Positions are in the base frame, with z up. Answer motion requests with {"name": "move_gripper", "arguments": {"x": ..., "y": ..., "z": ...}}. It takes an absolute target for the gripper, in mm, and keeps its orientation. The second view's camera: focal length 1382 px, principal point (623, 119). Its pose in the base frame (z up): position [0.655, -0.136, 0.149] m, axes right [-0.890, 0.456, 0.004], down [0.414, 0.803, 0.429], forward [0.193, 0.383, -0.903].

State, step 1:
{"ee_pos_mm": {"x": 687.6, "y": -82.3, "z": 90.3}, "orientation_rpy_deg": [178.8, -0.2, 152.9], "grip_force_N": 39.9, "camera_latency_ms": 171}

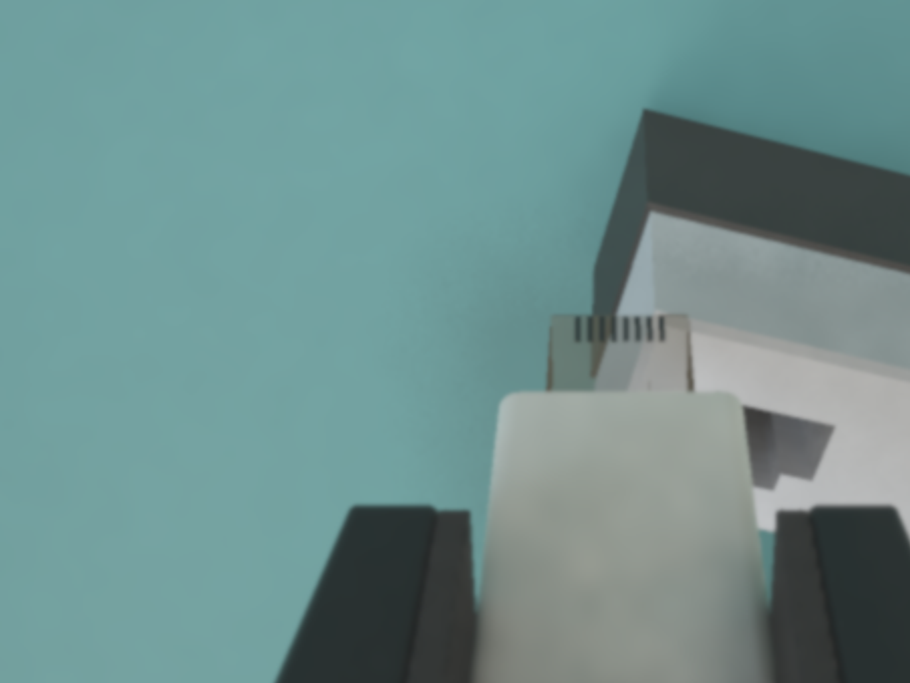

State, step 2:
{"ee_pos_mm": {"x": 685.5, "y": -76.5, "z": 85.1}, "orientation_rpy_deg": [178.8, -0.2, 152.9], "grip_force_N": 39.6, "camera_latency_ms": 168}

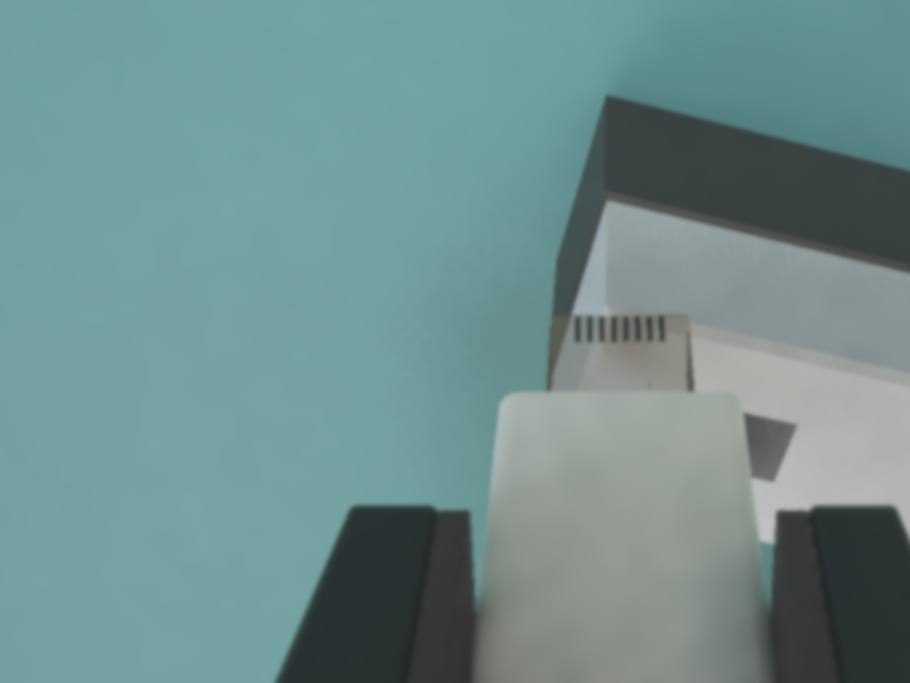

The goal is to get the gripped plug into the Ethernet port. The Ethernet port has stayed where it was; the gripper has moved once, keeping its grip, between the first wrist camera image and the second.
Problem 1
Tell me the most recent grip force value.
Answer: 39.6 N
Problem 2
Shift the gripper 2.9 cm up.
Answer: {"name": "move_gripper", "arguments": {"x": 685.5, "y": -76.5, "z": 114.1}}
